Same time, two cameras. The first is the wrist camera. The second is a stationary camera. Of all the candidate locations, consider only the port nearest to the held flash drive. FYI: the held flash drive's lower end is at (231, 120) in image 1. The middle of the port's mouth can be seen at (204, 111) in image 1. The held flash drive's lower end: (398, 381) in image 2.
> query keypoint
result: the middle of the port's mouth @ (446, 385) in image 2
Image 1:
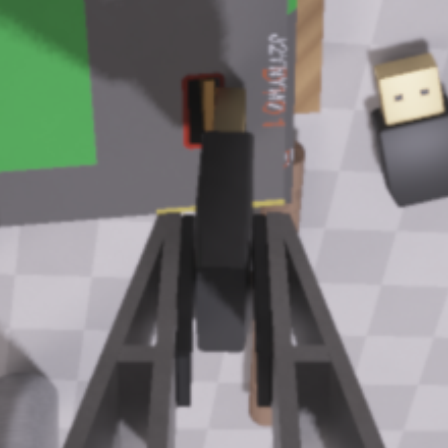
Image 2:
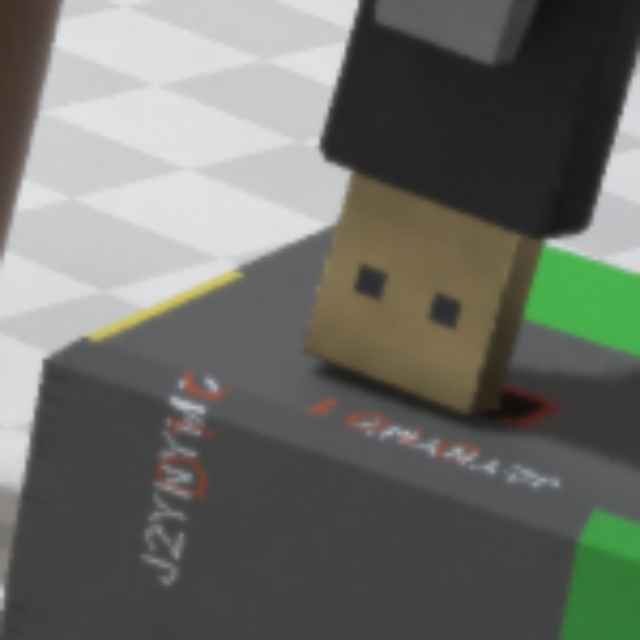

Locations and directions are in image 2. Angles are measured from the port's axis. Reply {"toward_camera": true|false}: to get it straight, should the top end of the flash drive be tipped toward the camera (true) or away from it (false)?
{"toward_camera": true}
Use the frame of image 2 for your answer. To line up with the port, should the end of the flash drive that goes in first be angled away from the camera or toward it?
away
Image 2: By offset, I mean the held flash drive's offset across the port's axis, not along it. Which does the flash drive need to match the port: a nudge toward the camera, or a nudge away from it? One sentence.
It needs a nudge away from the camera.
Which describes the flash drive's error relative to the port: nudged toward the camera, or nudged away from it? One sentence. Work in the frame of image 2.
It's nudged toward the camera.
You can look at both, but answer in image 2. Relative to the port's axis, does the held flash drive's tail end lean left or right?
Right
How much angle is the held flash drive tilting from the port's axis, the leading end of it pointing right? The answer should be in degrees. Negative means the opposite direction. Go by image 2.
-6
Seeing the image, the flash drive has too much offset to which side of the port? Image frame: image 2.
The left
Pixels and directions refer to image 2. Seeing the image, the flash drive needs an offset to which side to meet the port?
The right
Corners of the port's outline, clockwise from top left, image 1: (186, 79), (219, 76), (220, 142), (188, 145)
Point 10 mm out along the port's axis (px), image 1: (210, 160)
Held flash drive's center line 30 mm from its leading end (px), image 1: (222, 281)
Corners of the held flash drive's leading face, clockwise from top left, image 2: (299, 351), (330, 346), (498, 411), (467, 417)
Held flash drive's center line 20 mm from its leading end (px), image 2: (485, 73)
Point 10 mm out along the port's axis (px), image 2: (473, 232)
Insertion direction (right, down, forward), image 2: [-0.17, 0.97, 0.19]
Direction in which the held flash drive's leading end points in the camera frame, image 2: [-0.27, 0.96, 0.08]
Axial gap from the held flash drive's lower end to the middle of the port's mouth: 0.7 mm
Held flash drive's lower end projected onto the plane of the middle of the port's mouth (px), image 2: (396, 391)
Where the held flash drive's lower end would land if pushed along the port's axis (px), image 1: (230, 117)
